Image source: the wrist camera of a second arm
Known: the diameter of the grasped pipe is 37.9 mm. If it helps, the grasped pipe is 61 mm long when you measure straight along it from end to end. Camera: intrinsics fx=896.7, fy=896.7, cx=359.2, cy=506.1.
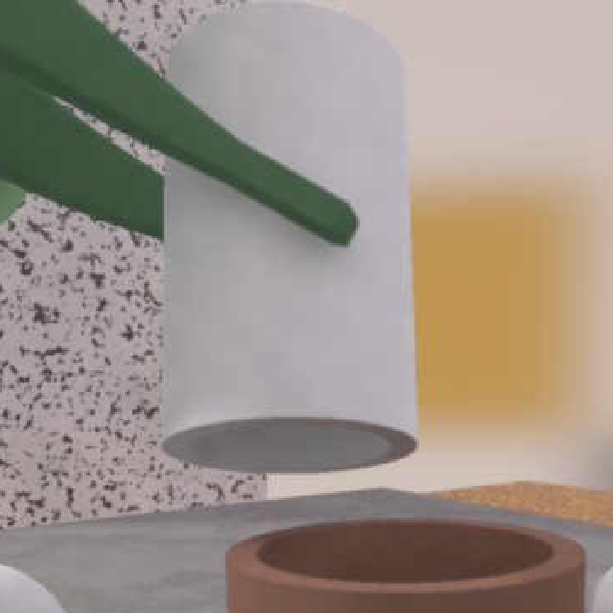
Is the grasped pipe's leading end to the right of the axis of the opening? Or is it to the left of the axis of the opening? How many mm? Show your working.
Tip at (291, 449), opening at (403, 548)
Gap along the axis ≈ 12.7 mm
Pushed straight in, it lands at (293, 533)
Its miss has a component of 109.7 px to the left
Scale that way ≈ 6.91 px/mm
Offset = 109.7 / 6.91 = 15.9 mm
So: 15.9 mm left
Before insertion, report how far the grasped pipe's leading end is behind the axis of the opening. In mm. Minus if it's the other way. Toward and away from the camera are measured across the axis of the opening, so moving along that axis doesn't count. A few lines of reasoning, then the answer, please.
Tip at (291, 449), opening at (403, 548)
Gap along the axis ≈ 12.7 mm
Pushed straight in, it lands at (293, 533)
Its miss has a component of 17.1 px away from the viewer
Scale that way ≈ 1.32 px/mm
Offset = 17.1 / 1.32 = 13.0 mm
So: 13.0
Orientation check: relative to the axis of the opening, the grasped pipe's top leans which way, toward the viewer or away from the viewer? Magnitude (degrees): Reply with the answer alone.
18 deg away
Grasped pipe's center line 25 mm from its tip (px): (289, 290)
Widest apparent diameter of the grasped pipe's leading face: 256 px
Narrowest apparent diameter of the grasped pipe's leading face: 57 px
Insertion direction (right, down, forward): [0.02, 0.99, 0.15]
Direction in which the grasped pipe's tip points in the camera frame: [0.02, 0.99, -0.16]
